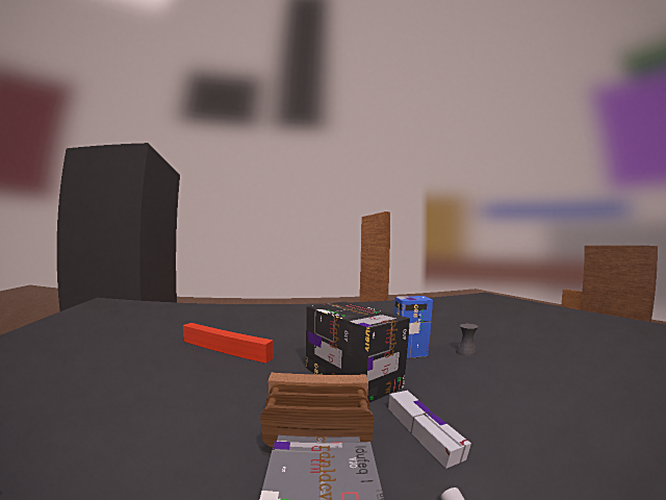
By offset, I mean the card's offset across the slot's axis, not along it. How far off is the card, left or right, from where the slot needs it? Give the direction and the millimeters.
2.2 mm right
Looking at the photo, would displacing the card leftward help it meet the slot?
Yes
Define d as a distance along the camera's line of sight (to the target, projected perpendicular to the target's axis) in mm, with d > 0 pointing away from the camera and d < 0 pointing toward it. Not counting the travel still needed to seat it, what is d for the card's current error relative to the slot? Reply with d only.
-9.5
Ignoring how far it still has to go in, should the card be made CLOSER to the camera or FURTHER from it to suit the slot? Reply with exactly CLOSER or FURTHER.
FURTHER
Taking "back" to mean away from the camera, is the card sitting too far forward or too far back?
too far forward
